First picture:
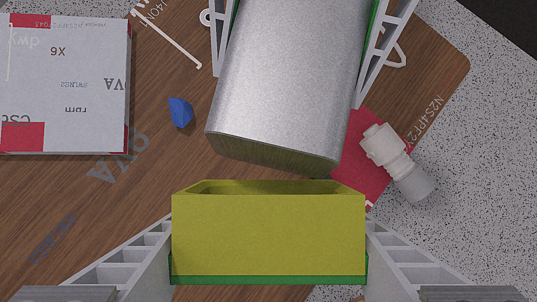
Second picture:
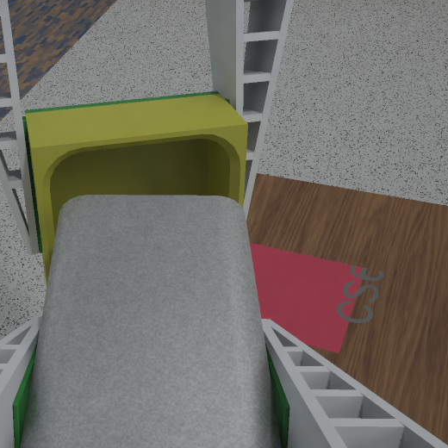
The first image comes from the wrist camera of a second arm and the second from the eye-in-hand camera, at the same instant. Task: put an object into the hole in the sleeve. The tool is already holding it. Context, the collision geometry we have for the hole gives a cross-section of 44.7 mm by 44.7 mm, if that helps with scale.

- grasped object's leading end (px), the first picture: (269, 158)
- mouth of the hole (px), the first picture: (268, 185)
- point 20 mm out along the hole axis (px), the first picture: (268, 125)
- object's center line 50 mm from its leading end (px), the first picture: (301, 25)
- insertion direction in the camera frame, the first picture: [0.00, 1.00, 0.01]
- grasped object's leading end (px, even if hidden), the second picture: (151, 260)
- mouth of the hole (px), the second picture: (145, 229)
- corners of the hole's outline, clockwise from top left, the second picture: (47, 159), (234, 138), (227, 288), (63, 314)
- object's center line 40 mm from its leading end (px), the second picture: (150, 409)
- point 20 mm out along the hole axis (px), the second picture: (164, 275)
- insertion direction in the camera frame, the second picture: [-0.22, -0.48, 0.85]
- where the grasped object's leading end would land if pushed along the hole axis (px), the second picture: (143, 240)
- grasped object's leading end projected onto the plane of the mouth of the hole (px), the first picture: (269, 184)

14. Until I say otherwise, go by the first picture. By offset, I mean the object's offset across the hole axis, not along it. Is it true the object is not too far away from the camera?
No

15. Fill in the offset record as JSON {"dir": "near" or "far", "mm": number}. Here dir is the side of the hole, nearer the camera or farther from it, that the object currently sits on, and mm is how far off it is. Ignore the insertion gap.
{"dir": "far", "mm": 3}

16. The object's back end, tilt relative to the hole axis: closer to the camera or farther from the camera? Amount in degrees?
farther, 12°

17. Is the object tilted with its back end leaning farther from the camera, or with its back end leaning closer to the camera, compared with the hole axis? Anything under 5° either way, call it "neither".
farther

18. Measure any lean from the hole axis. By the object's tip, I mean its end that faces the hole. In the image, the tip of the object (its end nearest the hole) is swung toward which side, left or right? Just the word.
left

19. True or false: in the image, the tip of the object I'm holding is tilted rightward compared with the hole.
False

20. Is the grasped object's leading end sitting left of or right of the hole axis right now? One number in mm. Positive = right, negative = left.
0

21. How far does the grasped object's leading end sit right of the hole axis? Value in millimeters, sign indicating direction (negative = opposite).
0

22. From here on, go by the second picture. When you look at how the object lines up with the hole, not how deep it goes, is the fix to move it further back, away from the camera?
No

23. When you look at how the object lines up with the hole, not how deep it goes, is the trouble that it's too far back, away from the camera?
Yes
